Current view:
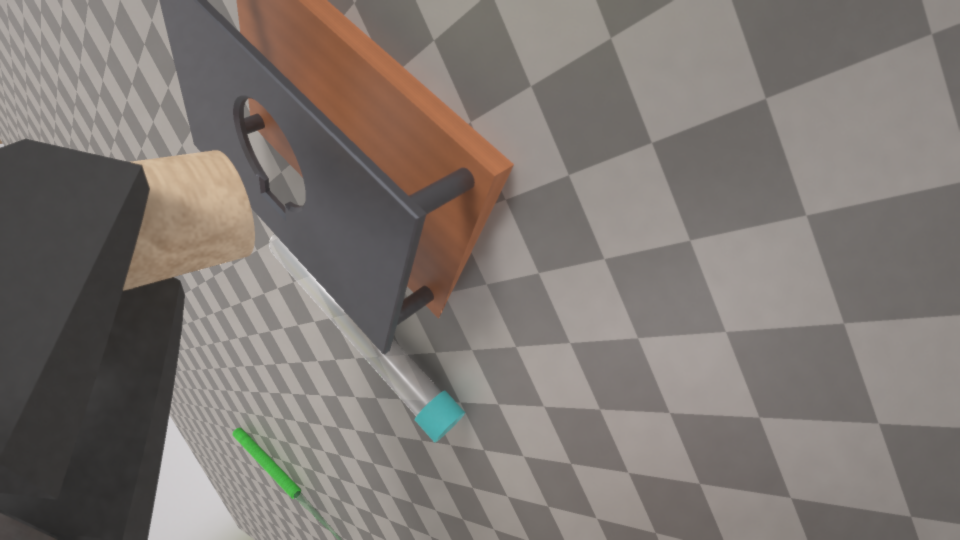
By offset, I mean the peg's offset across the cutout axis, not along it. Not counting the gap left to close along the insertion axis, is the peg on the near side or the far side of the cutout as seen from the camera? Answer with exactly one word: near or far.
near
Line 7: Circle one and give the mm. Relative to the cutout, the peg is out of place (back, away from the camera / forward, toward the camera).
Forward, toward the camera, 4 mm
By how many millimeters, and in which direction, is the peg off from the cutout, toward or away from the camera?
4 mm toward the camera
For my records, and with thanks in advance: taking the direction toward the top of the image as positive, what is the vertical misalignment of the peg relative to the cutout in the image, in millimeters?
-7 mm
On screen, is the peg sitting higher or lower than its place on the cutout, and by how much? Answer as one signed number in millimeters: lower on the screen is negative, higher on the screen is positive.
-7 mm
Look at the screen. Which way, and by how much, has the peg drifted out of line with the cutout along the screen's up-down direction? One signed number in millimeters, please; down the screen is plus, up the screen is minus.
+7 mm
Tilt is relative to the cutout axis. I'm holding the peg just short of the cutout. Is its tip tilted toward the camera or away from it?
Away from the camera.
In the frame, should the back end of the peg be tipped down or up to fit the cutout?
down
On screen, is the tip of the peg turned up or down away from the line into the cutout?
down
